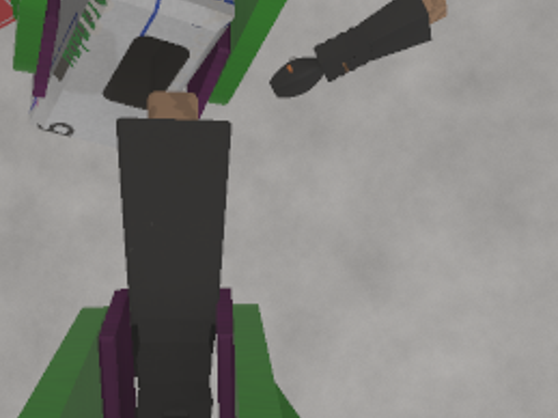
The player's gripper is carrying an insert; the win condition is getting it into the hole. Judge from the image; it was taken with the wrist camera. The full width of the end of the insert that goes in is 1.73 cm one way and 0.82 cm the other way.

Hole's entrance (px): [145, 74]
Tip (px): [172, 121]
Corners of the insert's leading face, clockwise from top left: [149, 90], [196, 92], [193, 148], [149, 147]
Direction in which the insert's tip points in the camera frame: [-0.03, -0.94, 0.35]
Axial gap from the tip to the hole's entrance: 7.3 mm
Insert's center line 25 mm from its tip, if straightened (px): [172, 252]
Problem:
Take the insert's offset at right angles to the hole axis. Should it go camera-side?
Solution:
Yes.
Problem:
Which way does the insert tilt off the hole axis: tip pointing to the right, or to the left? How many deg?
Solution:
0 degrees
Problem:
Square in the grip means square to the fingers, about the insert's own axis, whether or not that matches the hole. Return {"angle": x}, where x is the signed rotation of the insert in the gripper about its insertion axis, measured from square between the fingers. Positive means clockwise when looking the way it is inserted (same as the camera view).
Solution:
{"angle": 4}
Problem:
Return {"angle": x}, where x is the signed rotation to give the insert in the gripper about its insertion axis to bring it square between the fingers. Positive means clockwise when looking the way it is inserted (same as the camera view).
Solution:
{"angle": -4}
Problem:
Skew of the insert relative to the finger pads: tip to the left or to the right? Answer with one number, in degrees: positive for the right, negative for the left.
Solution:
0
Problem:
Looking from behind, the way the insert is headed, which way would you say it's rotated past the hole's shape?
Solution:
Counterclockwise.
